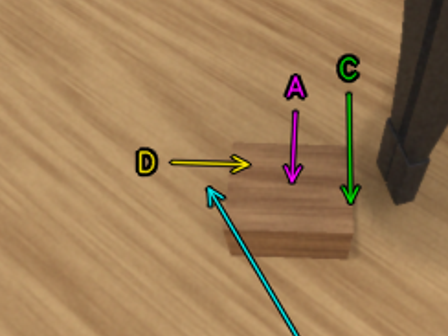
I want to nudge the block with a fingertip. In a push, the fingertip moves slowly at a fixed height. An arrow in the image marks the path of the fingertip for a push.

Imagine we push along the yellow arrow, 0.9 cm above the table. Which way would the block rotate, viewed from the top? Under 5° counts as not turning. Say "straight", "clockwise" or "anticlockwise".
clockwise

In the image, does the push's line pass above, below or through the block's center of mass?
Above it

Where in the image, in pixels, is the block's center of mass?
(290, 201)

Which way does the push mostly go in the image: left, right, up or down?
right

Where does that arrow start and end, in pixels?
From (171, 162) to (247, 164)
